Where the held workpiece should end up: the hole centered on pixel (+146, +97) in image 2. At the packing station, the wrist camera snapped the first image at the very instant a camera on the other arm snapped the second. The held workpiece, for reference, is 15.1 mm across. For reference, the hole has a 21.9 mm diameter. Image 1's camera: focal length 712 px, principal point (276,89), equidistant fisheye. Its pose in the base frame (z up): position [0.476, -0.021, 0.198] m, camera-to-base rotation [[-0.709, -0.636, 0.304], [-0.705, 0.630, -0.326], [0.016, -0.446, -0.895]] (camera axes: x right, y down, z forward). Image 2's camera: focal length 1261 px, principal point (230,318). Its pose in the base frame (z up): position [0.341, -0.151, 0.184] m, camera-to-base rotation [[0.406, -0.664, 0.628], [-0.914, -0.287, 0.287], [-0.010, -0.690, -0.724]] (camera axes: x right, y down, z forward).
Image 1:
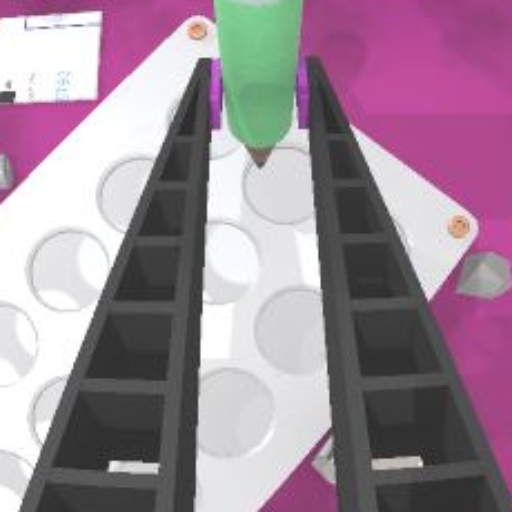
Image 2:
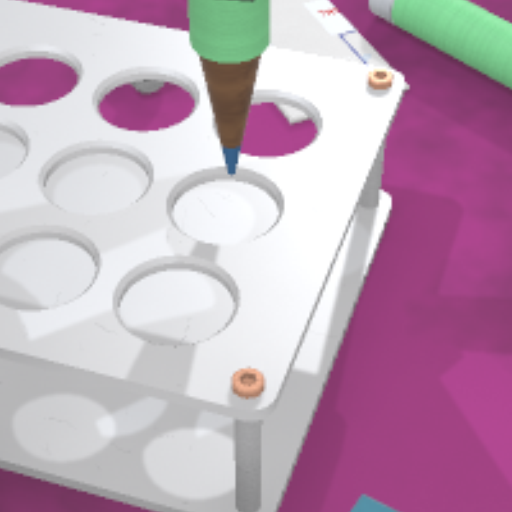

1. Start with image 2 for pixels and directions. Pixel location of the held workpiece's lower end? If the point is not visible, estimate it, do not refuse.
(231,172)
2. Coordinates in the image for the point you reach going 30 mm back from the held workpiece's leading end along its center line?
(230,49)
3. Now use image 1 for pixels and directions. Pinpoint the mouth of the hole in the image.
(138,193)
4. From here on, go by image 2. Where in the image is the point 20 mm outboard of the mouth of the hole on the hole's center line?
(140,20)
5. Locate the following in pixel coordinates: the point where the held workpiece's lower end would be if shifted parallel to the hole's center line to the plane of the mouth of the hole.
(231,178)
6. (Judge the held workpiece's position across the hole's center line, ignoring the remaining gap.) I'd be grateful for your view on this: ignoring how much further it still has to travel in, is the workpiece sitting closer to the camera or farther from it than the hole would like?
closer
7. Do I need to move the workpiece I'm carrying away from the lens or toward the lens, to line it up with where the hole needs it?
I need to move it away from the lens.
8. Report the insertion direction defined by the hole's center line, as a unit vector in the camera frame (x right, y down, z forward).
[0.01, 0.69, 0.72]
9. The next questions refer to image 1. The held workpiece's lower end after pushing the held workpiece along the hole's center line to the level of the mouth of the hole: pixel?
(260,168)
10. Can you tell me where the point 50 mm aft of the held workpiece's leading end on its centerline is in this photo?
(259,82)
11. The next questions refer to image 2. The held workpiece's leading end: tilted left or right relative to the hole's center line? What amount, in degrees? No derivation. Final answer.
0°
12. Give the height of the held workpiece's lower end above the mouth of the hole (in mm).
1.8 mm
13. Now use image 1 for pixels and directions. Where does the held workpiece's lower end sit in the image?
(260,166)
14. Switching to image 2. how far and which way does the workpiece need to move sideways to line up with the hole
17.6 mm left
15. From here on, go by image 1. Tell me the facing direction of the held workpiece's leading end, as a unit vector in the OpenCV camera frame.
[-0.02, 0.45, 0.90]
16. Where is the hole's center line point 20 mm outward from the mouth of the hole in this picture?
(125,168)
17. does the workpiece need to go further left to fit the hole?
yes
